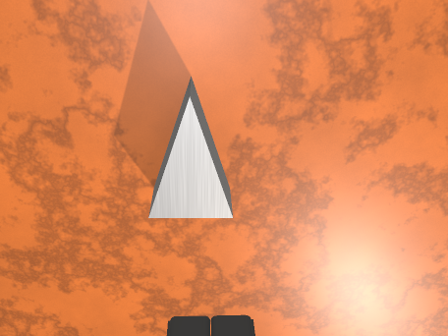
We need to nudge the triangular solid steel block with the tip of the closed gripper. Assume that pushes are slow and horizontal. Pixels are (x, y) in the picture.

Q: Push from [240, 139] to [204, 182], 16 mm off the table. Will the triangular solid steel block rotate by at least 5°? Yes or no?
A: Yes
